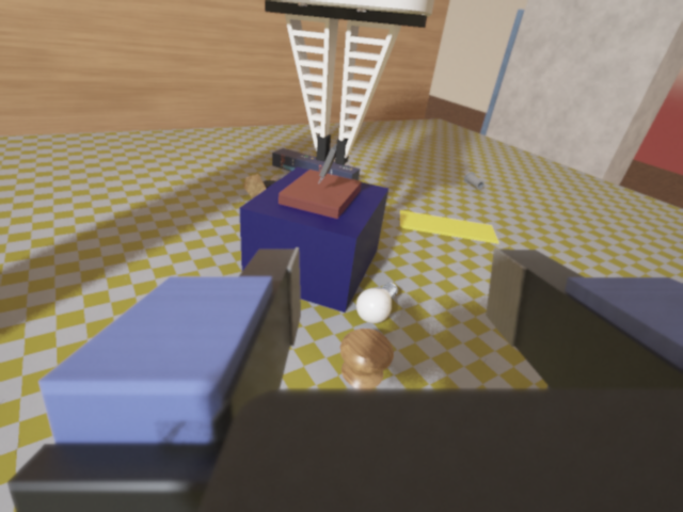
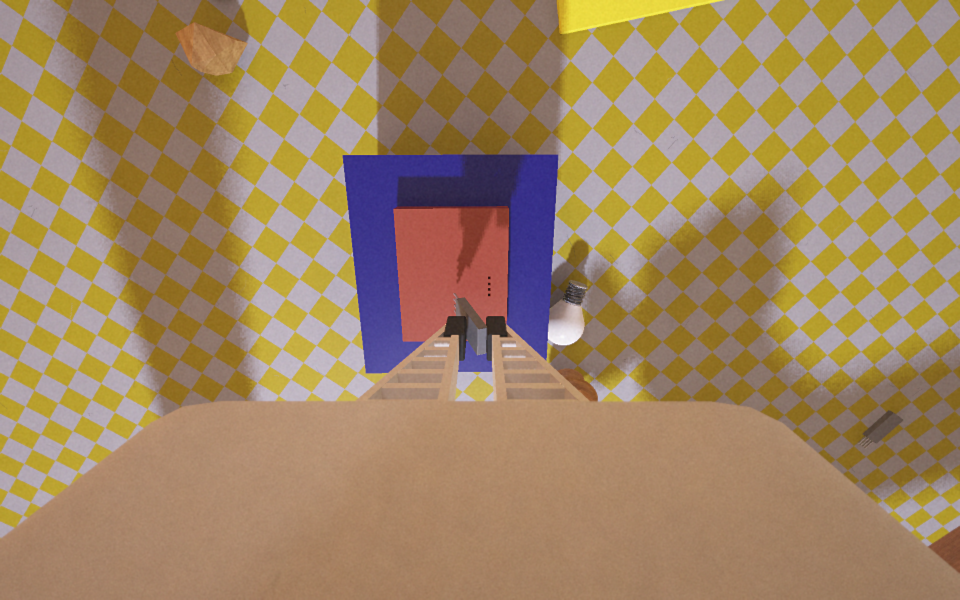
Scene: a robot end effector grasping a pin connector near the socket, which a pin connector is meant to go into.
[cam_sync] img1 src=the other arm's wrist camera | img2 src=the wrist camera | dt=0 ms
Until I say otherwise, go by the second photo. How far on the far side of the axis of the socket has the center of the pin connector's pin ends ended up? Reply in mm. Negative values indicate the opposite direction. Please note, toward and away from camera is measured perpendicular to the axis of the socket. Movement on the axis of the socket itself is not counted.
4
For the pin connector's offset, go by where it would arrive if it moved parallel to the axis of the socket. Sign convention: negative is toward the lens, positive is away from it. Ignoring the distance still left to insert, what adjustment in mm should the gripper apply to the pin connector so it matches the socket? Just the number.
-4
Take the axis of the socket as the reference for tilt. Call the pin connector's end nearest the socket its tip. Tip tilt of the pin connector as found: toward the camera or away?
As found, the tip is tilted 9° toward the camera.
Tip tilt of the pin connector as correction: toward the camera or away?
As correction, the tip should be tilted 9° away from the camera.
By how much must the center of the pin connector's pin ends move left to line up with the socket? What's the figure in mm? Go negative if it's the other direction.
-15
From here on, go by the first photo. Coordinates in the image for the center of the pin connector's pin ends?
(320, 181)
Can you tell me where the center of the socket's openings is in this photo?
(339, 193)
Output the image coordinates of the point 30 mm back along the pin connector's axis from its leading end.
(335, 148)
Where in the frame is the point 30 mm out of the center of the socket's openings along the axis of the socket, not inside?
(344, 154)
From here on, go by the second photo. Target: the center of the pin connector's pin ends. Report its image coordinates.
(454, 302)
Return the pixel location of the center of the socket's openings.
(489, 286)
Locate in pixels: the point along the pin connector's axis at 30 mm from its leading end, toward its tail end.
(480, 339)
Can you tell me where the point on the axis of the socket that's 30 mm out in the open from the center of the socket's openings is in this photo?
(493, 311)
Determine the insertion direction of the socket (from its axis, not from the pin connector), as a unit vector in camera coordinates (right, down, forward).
[-0.02, -0.33, 0.95]
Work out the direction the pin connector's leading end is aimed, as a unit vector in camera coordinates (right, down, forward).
[-0.36, -0.44, 0.82]
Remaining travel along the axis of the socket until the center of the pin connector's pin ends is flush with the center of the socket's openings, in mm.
8 mm
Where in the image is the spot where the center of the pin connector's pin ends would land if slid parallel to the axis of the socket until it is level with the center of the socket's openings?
(455, 296)
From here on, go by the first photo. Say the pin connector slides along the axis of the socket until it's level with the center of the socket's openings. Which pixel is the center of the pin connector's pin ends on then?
(320, 190)
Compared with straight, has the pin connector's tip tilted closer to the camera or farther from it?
Farther from the camera.
